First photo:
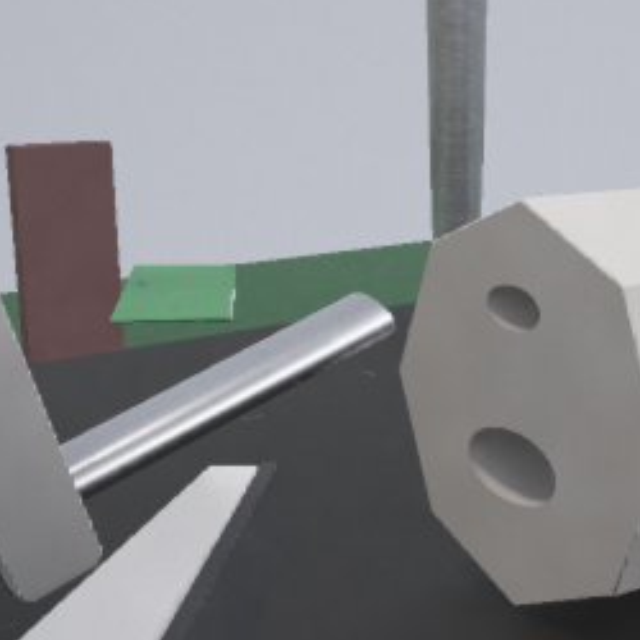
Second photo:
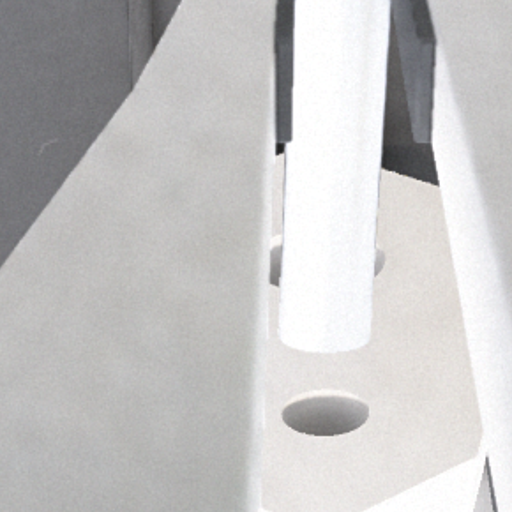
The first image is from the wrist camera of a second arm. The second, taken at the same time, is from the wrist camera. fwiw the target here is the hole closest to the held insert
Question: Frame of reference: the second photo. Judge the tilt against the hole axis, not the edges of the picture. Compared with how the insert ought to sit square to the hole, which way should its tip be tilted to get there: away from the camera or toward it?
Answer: Away from the camera
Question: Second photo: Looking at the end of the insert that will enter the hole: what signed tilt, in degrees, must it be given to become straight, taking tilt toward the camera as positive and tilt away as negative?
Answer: -20°
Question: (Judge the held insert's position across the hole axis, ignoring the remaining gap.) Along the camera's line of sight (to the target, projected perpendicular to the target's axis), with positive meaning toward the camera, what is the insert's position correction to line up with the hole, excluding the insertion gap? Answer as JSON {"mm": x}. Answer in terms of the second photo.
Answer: {"mm": -2.2}
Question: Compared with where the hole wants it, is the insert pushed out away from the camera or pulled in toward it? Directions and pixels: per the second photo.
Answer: Pulled in
